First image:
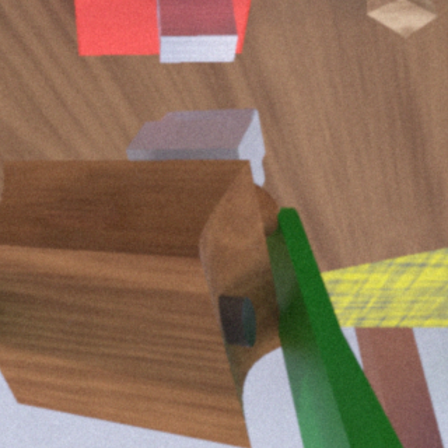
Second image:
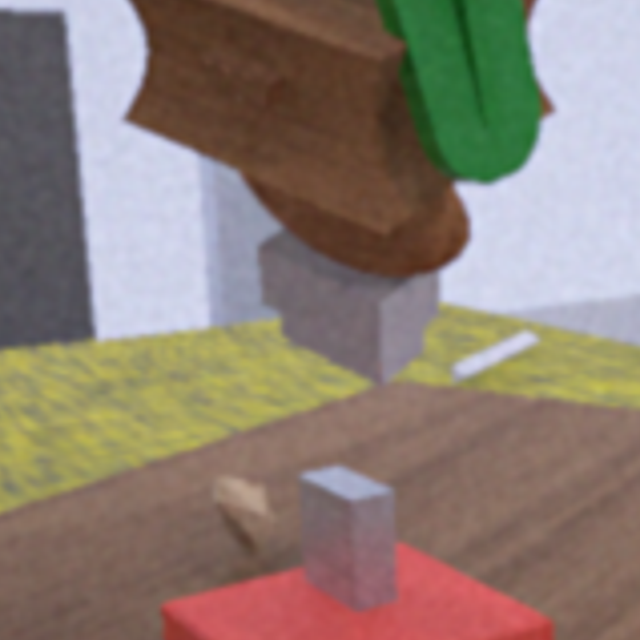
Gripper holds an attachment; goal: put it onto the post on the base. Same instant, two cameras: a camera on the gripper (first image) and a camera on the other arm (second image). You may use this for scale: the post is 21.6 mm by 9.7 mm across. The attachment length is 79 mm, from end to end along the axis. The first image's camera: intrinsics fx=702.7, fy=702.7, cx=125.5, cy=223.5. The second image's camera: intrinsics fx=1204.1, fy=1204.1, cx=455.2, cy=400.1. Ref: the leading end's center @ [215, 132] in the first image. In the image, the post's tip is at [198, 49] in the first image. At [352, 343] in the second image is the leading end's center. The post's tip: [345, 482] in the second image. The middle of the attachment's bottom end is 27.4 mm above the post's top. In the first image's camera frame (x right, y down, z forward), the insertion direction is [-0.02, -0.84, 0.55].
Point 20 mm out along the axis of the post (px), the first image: [203, 100]
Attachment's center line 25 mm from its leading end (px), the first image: [183, 186]
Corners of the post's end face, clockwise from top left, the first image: [161, 36], [237, 35], [233, 61], [159, 62]
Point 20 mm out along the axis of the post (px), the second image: [340, 385]
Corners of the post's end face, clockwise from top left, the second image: [298, 474], [339, 466], [394, 490], [351, 500]
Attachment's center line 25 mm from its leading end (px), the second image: [347, 239]
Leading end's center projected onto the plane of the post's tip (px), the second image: [357, 474]
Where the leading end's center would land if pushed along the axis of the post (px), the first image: [206, 61]

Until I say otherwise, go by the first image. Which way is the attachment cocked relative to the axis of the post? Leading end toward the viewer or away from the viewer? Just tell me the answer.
Away

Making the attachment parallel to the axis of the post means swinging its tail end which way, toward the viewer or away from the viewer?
Away

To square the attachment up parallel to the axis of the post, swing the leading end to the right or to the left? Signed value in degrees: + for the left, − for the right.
21.3

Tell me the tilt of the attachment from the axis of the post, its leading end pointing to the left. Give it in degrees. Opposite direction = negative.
-21.3

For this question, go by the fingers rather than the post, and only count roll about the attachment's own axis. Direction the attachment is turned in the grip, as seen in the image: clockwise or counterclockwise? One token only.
counterclockwise

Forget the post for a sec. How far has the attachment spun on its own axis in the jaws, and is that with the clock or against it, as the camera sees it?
16.4 degrees against the clock

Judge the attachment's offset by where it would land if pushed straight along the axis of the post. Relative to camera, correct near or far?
Near

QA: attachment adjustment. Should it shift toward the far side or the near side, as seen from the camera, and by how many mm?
Near side, 5.1 mm

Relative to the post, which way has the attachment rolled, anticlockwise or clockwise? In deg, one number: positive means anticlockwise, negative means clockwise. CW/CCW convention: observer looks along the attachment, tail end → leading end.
19.6

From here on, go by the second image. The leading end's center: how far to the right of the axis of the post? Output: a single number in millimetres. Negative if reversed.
2.7

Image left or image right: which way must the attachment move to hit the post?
Image left
